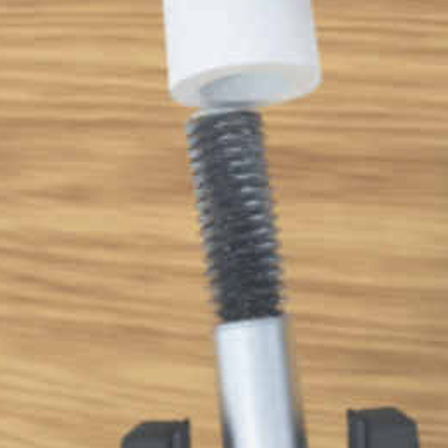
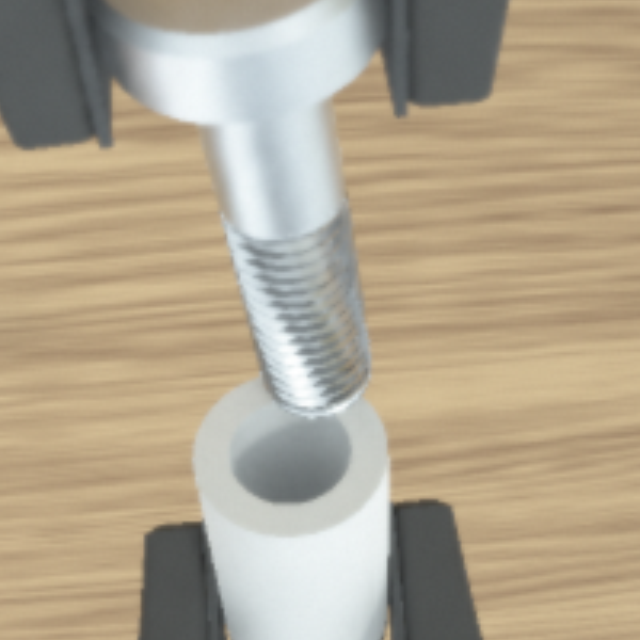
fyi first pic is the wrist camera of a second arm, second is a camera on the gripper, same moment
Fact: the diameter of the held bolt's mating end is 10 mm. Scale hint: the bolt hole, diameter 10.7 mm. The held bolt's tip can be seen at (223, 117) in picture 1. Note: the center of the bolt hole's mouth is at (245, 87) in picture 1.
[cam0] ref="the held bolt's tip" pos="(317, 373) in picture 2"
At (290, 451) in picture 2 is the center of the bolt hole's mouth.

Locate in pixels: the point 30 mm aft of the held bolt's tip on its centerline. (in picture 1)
(256, 369)
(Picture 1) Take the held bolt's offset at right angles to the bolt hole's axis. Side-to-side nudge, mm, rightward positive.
2.9 mm
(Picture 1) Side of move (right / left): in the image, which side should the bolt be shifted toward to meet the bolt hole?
Right
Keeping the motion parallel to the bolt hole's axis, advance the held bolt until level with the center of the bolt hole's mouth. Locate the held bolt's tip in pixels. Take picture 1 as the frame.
(222, 107)
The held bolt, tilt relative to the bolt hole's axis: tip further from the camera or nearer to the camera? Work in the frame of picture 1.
Further
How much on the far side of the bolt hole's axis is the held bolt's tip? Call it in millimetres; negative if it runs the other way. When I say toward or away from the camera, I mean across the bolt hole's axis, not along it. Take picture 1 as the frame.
7.1
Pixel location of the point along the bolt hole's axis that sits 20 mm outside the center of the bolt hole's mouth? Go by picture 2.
(272, 305)
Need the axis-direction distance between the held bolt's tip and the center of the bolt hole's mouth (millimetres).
1.3 mm
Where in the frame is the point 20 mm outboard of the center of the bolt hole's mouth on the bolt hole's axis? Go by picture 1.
(261, 268)
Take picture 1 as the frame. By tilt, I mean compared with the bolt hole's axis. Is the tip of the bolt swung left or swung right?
It's swung left.
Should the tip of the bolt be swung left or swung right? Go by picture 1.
It should be swung right.
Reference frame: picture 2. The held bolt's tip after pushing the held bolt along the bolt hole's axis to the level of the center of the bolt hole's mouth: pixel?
(317, 381)
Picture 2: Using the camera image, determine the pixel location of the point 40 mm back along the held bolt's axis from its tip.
(248, 40)
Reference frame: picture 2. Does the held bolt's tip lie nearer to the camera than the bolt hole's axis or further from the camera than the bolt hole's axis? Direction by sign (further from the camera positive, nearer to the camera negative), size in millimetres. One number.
7.1
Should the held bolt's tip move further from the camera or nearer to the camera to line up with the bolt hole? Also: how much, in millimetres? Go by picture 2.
Nearer, 7.1 mm
